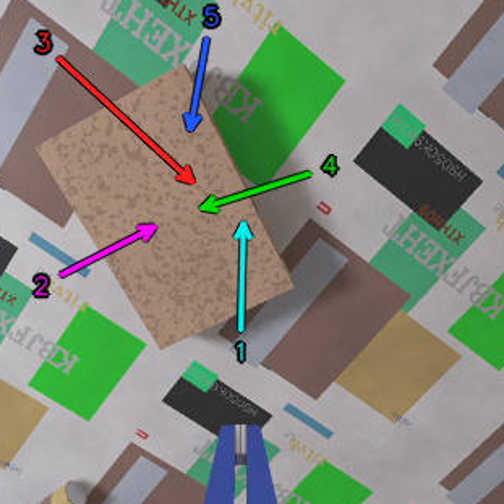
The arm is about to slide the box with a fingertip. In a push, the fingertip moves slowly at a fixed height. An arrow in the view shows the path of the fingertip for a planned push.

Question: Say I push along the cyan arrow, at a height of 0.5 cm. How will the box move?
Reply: It slides, and turns counterclockwise by about 25° (seen from above).
